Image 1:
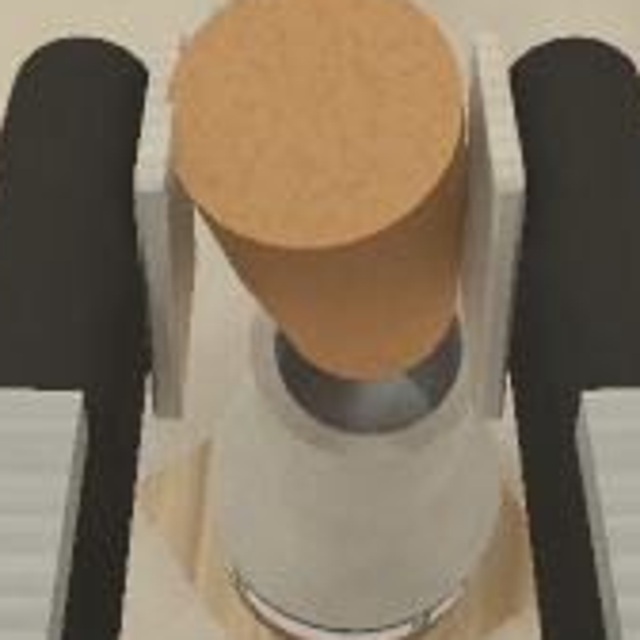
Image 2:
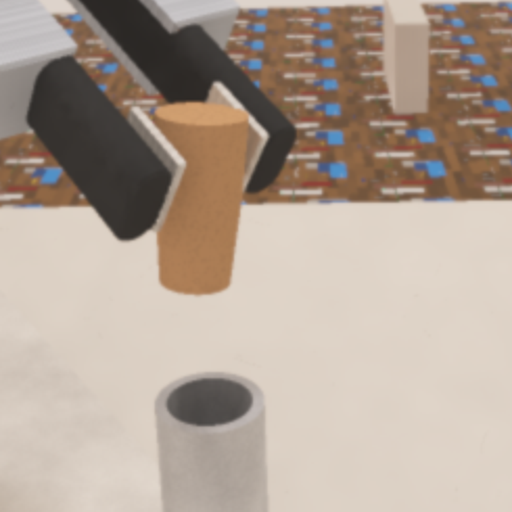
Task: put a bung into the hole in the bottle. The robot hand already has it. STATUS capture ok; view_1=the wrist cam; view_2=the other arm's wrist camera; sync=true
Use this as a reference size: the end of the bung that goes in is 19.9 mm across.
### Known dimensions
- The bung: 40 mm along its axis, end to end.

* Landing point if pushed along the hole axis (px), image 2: [201, 392]
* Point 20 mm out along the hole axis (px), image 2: [205, 326]
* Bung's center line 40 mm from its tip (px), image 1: [312, 105]
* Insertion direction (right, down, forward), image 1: [0.00, 0.39, 0.92]
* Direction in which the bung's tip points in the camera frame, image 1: [0.12, 0.38, 0.92]

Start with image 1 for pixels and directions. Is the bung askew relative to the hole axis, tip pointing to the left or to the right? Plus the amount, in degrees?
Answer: Right, 7 degrees
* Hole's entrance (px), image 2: [209, 401]
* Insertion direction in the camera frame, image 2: [0.04, 0.94, 0.33]

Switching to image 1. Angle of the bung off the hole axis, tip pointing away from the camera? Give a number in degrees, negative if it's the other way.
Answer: 1
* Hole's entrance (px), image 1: [368, 343]
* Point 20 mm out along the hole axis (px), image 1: [374, 282]
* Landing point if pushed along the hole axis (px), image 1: [358, 383]
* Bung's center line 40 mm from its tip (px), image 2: [202, 113]
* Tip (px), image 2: [194, 281]

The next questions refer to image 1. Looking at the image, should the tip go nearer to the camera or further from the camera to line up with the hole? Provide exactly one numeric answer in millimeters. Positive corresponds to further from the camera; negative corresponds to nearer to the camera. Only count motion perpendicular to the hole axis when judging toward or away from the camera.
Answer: 4.5
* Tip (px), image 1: [366, 292]

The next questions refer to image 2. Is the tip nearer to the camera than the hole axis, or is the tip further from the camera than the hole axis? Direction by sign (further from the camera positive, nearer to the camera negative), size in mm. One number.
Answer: 4.2

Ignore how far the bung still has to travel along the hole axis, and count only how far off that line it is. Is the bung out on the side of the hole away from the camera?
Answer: Yes
